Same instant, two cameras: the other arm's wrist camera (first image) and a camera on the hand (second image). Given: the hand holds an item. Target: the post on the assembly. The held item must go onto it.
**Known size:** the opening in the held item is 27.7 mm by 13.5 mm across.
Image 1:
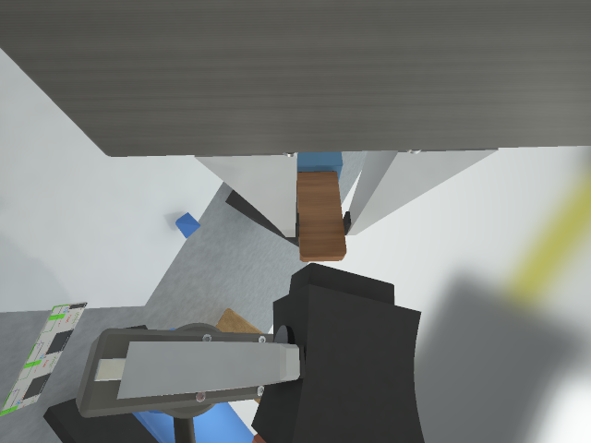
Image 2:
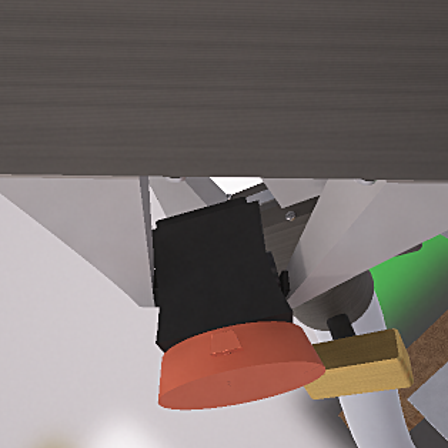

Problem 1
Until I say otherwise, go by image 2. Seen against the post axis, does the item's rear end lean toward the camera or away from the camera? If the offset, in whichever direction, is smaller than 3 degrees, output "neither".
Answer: Toward
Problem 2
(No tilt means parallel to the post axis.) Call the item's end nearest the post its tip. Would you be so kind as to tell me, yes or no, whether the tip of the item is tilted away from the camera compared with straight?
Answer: Yes
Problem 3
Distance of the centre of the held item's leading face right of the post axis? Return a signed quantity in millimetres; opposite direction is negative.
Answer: 22.2
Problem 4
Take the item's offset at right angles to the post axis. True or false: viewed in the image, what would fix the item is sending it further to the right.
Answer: False
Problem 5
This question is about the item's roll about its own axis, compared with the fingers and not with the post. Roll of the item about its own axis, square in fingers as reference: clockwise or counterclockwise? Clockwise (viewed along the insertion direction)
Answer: Counterclockwise
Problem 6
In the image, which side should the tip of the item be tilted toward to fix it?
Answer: Right
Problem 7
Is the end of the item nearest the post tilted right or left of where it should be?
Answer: left
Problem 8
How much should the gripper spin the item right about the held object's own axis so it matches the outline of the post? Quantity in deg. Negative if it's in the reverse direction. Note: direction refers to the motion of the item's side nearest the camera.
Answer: -21
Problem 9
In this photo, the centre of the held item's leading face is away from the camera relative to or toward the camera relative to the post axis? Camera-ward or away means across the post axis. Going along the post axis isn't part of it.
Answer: Away
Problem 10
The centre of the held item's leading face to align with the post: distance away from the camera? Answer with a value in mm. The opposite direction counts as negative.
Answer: -33.6
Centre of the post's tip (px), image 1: [322, 259]
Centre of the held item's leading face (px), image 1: [341, 279]
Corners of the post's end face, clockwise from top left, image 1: [303, 257], [343, 256], [341, 260], [303, 262]
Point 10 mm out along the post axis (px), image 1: [324, 276]
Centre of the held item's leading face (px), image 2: [204, 224]
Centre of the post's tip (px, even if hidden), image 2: [146, 115]
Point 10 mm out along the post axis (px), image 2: [145, 137]
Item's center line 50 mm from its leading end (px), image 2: [230, 341]
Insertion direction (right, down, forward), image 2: [0.01, -0.90, 0.43]
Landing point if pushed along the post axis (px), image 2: [204, 180]
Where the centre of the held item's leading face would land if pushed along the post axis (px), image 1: [335, 229]
